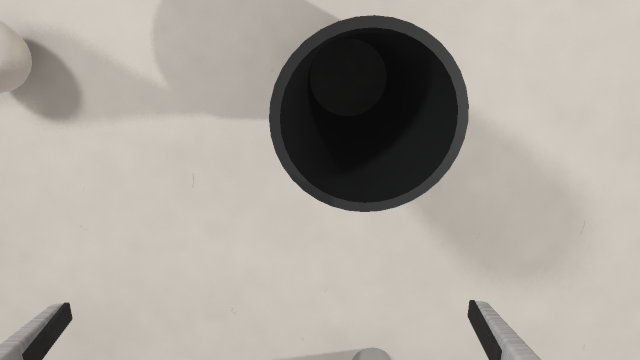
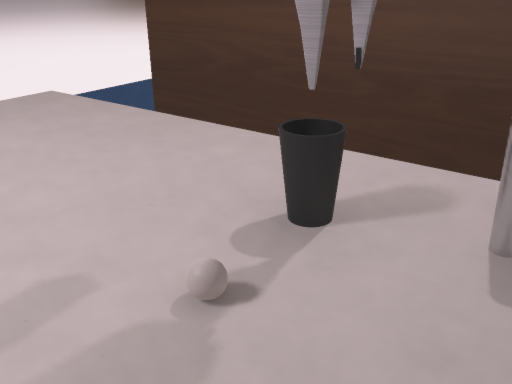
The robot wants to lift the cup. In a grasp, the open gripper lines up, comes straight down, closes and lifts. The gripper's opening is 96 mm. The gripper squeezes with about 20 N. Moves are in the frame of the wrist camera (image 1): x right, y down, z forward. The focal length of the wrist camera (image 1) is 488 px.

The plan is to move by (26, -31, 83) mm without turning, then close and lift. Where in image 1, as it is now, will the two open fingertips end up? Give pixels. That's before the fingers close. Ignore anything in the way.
(238, 179) and (471, 179)

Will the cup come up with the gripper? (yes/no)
no

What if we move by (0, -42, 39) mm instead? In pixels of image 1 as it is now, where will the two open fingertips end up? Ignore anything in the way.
(133, 148) and (431, 148)
